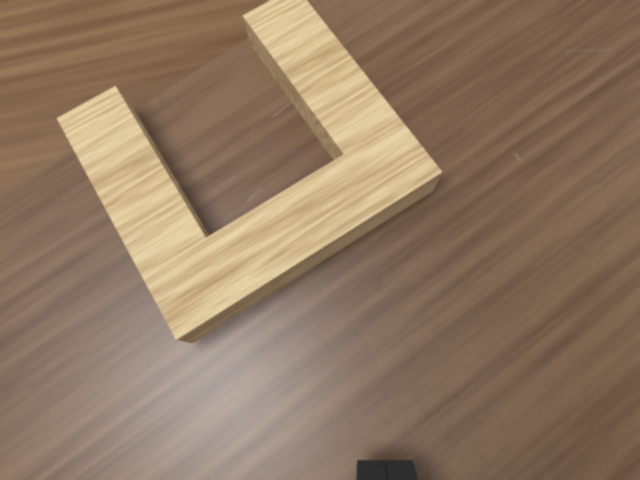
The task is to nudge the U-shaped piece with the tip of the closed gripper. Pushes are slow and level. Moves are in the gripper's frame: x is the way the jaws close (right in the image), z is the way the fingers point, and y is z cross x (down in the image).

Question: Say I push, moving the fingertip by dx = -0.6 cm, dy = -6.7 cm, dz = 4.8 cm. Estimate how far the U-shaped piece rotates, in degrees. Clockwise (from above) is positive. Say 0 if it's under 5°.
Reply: -21
